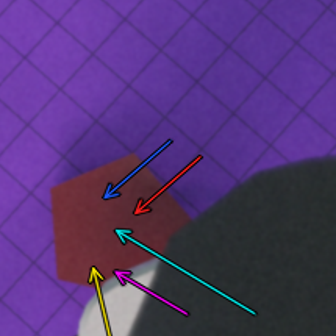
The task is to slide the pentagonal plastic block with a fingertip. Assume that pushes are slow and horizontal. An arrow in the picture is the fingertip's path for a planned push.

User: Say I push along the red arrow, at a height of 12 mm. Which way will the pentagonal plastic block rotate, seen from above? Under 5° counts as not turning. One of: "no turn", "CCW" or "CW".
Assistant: no turn
